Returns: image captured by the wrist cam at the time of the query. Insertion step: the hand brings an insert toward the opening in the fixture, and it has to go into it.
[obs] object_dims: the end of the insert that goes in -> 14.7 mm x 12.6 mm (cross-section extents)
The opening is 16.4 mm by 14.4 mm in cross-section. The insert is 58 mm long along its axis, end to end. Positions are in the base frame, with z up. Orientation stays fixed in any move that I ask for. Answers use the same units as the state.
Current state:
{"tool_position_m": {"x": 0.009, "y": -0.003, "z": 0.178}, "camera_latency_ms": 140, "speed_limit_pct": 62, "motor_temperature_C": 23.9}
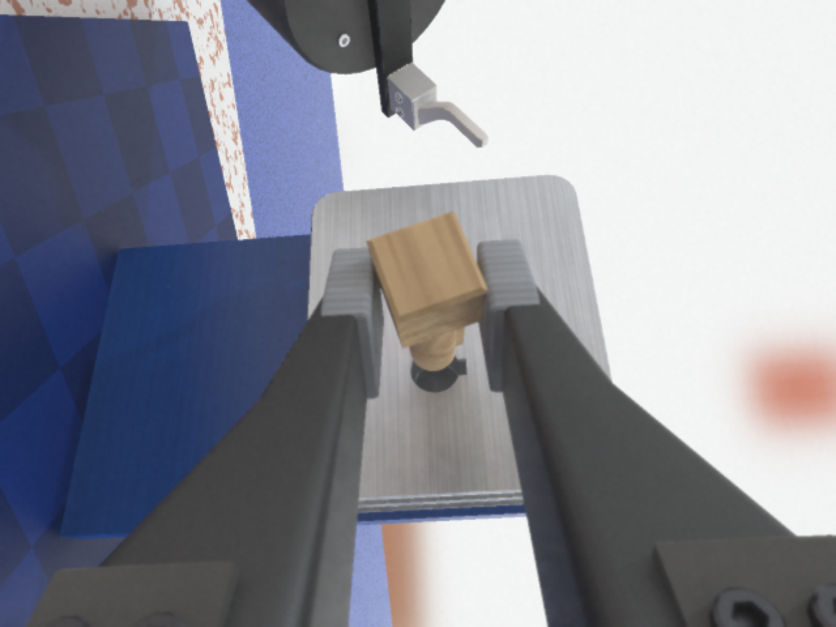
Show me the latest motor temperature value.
23.9 C
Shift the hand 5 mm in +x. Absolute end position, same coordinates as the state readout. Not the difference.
{"x": 0.014, "y": -0.003, "z": 0.178}
